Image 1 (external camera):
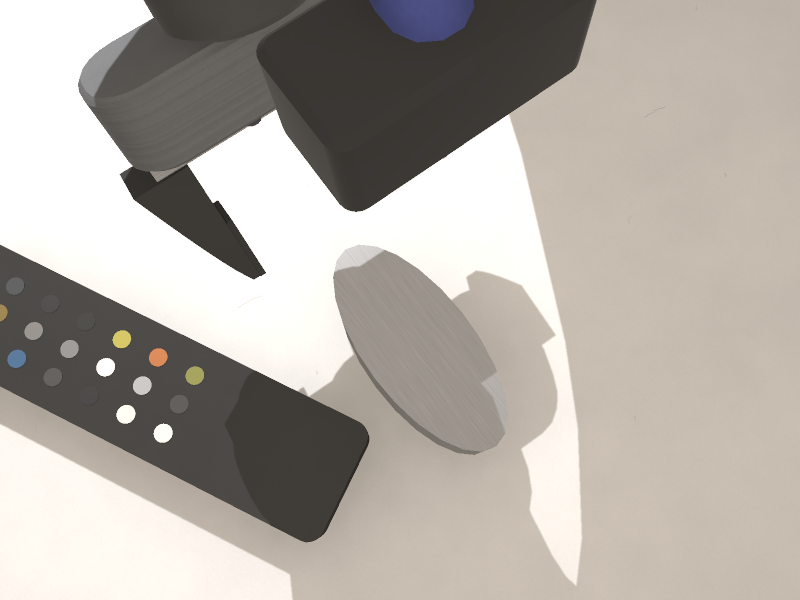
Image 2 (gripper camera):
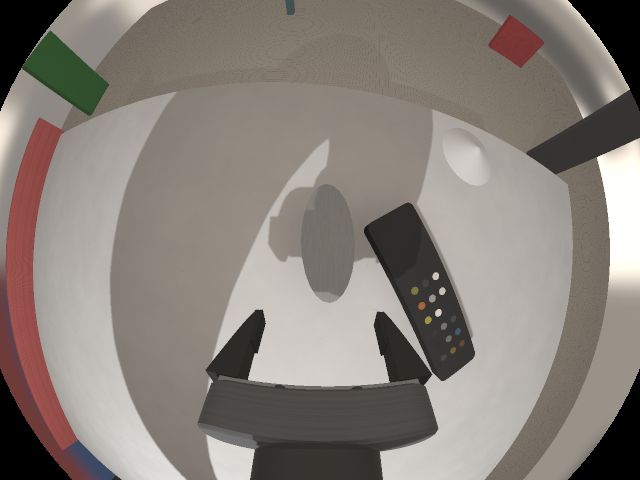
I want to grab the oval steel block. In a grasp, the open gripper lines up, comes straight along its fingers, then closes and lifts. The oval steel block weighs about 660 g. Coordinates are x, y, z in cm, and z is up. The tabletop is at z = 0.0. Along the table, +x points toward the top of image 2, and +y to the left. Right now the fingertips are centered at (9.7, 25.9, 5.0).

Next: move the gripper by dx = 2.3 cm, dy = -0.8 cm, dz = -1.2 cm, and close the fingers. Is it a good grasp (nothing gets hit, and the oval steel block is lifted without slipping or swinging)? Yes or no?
No

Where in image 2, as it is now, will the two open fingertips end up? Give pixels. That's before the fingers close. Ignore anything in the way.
(279, 282) and (382, 283)

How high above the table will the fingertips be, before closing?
3.8 cm
